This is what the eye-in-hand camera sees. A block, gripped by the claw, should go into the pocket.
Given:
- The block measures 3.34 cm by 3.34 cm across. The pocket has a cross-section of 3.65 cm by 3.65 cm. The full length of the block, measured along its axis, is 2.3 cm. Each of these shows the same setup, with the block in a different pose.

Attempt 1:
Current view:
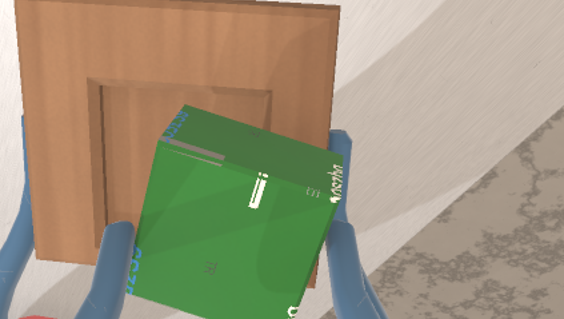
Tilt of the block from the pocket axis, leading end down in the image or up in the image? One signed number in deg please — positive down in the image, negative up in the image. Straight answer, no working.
-5
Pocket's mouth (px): (178, 174)
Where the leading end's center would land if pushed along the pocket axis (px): (247, 190)

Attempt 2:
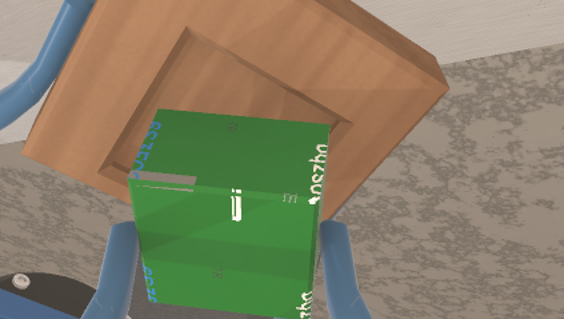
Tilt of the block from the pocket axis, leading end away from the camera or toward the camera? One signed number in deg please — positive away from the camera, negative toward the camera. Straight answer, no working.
-5
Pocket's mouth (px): (222, 149)
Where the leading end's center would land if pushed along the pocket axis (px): (244, 158)

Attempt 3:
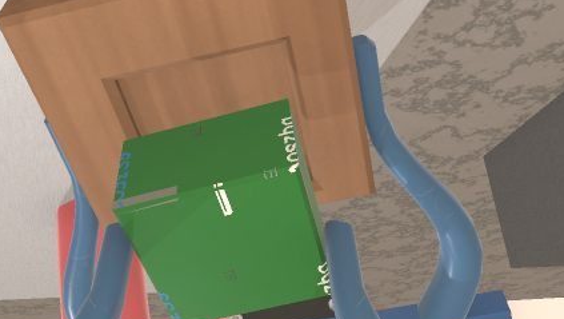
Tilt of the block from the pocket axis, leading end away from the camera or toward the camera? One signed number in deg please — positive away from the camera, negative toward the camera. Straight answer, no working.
-1
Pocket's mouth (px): (219, 138)
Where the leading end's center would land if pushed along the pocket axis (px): (230, 144)

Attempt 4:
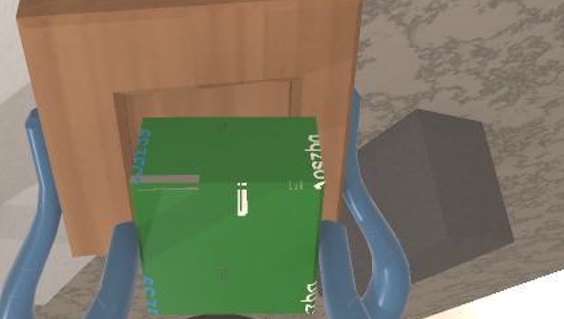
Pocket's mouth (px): (213, 162)
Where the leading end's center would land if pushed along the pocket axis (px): (222, 145)

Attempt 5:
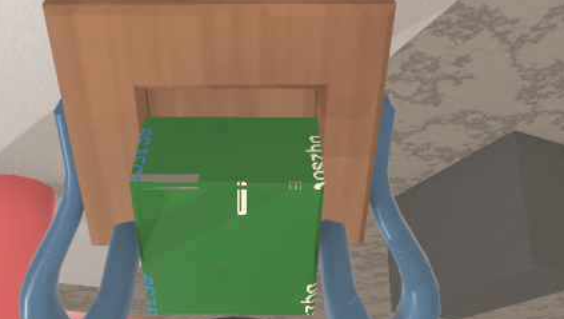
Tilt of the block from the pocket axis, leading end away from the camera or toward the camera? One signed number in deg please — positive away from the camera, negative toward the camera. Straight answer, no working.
-1
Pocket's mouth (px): (233, 165)
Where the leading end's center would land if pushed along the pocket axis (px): (234, 152)

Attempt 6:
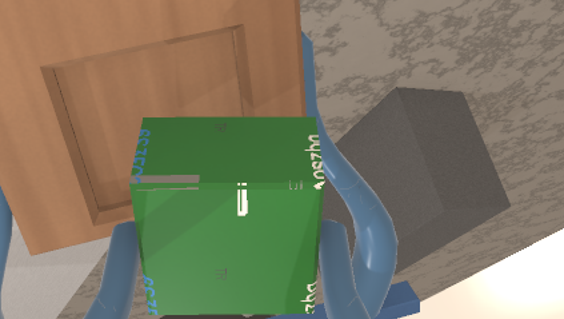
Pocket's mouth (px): (163, 132)
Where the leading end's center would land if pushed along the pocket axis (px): (218, 152)

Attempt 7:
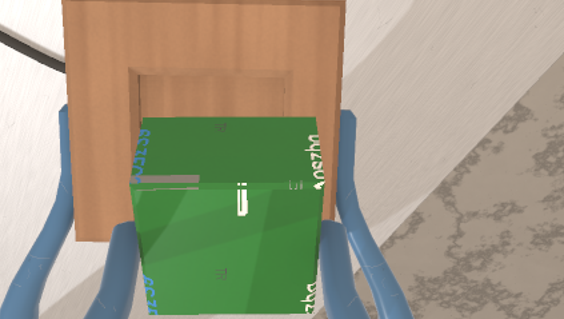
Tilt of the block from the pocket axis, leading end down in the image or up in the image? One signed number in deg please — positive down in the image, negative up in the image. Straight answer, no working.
-25
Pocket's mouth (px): (210, 150)
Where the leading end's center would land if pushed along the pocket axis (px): (238, 156)

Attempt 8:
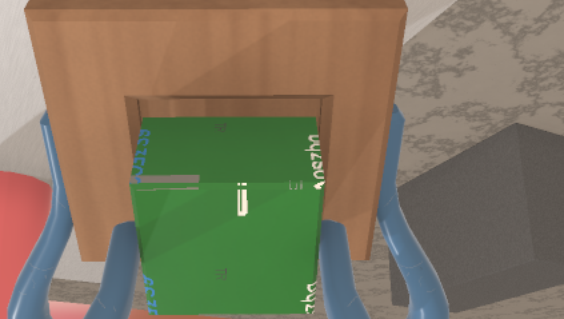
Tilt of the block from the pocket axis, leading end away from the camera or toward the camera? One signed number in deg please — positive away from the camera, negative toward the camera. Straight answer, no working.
0
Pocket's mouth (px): (231, 179)
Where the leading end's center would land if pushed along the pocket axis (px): (231, 179)
